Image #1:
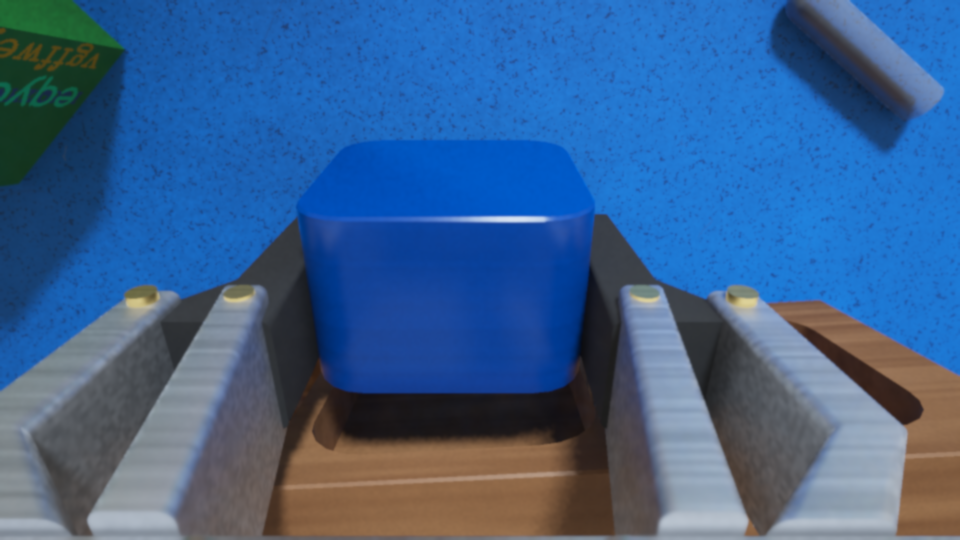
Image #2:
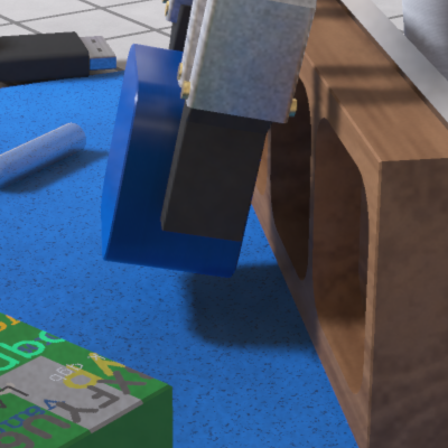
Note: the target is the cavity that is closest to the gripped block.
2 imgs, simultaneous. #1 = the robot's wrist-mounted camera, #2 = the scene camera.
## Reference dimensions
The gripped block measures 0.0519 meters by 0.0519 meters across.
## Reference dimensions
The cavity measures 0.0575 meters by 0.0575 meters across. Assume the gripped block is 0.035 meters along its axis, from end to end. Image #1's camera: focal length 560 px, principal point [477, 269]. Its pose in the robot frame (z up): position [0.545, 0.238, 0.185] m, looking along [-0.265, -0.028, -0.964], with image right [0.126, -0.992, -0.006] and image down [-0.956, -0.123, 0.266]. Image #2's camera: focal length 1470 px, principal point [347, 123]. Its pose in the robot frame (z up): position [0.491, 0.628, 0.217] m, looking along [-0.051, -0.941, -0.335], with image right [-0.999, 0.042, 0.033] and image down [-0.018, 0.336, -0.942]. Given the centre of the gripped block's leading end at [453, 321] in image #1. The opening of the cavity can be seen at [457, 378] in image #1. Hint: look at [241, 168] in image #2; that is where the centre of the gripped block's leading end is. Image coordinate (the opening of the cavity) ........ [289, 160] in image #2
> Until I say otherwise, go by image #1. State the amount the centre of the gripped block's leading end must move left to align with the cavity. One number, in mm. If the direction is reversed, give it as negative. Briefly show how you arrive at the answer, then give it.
Leading end at [453, 321], cavity at [457, 378]
Gap along the axis ≈ 13.6 mm
Pushed straight in, it lands at [457, 375]
Its miss has a component of 1.0 px right
Scale that way ≈ 4.28 px/mm
Offset = 1.0 / 4.28 = 0.2 mm
Answer: 0.2
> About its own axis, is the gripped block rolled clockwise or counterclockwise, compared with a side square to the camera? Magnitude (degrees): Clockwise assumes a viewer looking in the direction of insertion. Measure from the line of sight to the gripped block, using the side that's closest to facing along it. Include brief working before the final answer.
Across its leading end, its midline runs from [340, 321] to [567, 321]
Square to the camera, that would run from [338, 324] to [566, 318]
So it's rolled about 3° clockwise
Answer: clockwise, 3°
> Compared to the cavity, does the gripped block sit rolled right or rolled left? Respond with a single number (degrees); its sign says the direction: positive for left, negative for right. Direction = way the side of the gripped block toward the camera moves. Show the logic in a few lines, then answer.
Across its leading end, its midline runs from [340, 321] to [567, 321]
Matched to the cavity, that would run from [340, 321] to [567, 321]
So it's rolled about 0°
Answer: 0
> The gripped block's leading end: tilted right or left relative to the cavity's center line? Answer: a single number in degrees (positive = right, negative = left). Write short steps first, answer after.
Leading end at [453, 321]
30 mm back along its center line: [450, 196]
If it were straight, that would be at [443, 190]
The difference has a component of 6.8 px right
At about 4.78 px/mm, that's 6.8 / 4.78 = 1.4 mm
Its back end leans asin(1.4 / 30) = 3° that way, so its leading end points left
Answer: -3
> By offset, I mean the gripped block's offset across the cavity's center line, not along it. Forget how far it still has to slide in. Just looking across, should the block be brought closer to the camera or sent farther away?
closer
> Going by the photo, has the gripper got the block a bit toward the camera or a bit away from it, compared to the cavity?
A bit away from the camera, 1.6 mm.
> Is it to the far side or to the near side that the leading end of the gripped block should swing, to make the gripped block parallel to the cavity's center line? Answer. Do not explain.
near side
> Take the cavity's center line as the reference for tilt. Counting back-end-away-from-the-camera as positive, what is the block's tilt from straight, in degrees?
-12 degrees
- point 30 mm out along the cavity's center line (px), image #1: [447, 253]
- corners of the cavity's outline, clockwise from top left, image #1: [359, 338], [563, 326], [608, 441], [294, 457]
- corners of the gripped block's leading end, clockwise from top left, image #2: [250, 55], [272, 112], [232, 290], [215, 216]
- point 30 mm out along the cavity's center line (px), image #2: [184, 166]
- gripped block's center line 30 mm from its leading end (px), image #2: [136, 151]
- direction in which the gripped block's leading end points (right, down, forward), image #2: [0.96, 0.16, 0.23]
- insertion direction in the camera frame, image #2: [0.97, -0.05, 0.23]
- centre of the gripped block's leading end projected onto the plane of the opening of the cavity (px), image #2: [289, 165]
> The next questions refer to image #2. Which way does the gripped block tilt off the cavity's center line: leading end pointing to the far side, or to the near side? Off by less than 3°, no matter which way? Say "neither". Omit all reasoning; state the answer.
neither
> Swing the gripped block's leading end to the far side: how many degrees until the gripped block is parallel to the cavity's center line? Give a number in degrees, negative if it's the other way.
-1
